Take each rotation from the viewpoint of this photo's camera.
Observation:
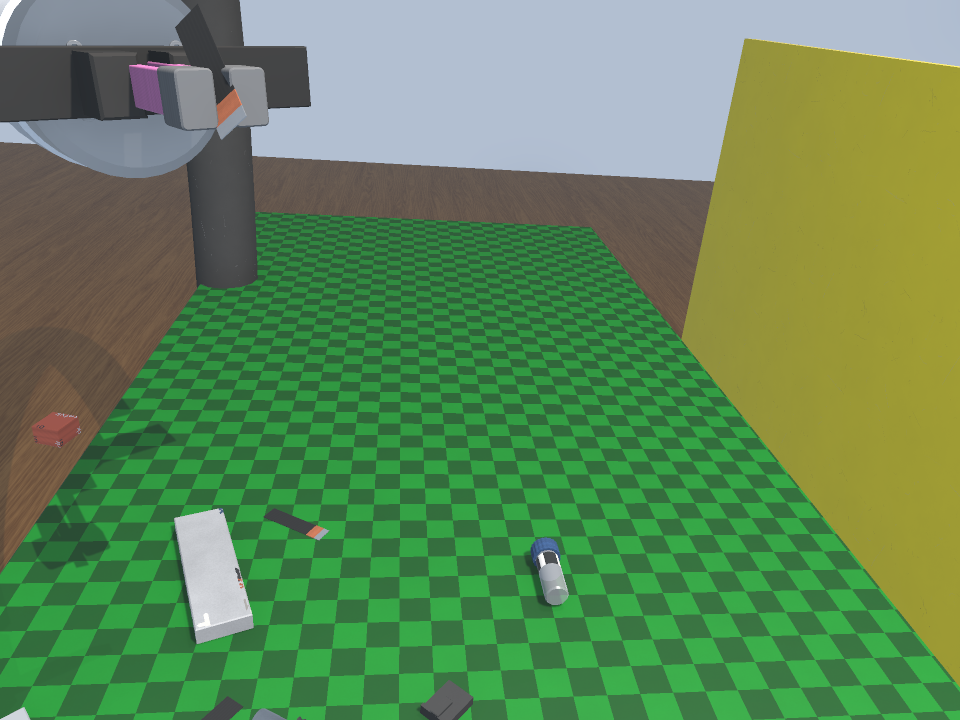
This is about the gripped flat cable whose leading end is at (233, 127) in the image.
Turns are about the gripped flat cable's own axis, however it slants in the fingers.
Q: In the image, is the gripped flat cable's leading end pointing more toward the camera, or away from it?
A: Toward
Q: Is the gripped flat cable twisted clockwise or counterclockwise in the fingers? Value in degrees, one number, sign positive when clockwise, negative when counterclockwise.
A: 32
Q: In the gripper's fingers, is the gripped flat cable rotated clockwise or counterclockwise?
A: Clockwise
